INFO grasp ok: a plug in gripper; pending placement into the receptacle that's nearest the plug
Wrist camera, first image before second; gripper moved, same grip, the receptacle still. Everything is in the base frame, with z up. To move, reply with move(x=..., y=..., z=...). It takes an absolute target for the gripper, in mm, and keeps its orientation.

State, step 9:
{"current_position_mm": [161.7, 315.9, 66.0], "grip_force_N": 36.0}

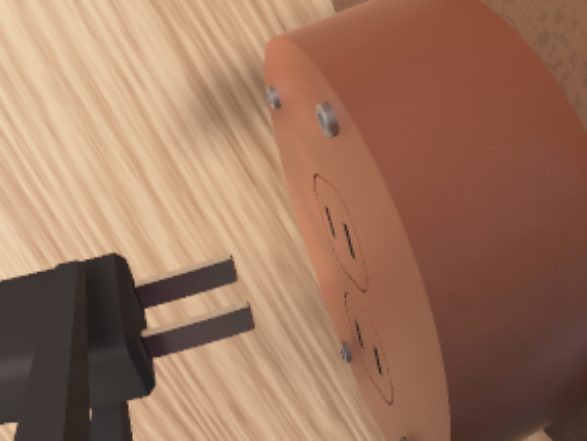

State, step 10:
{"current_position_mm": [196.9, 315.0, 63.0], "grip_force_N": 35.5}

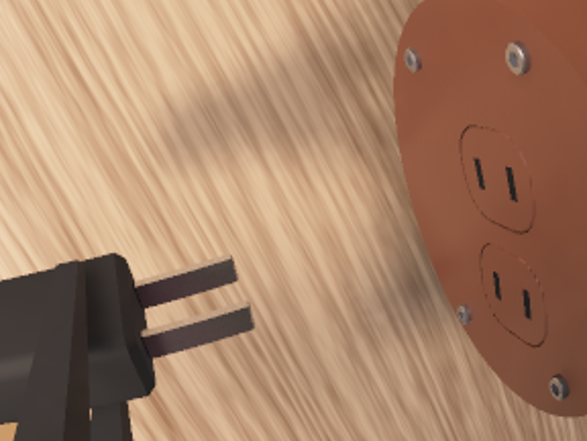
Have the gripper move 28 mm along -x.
move(x=168.9, y=315.0, z=63.0)
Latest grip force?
35.5 N
